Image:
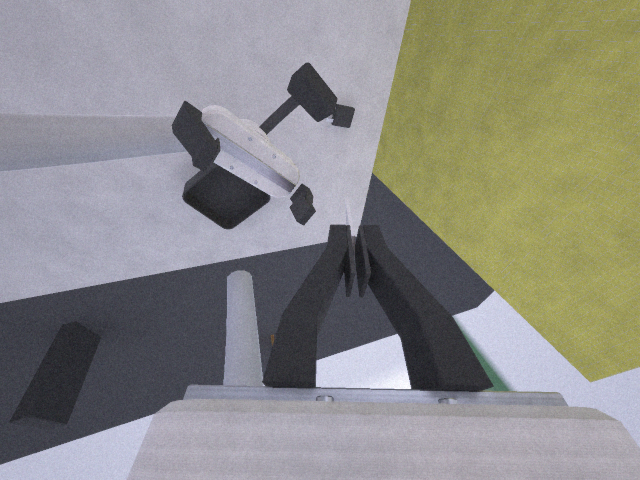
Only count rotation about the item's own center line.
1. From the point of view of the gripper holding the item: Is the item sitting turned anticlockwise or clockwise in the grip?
Anticlockwise
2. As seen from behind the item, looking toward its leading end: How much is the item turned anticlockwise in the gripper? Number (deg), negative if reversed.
8
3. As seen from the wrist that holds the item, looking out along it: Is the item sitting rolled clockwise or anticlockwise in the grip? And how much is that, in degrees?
Anticlockwise, 8°
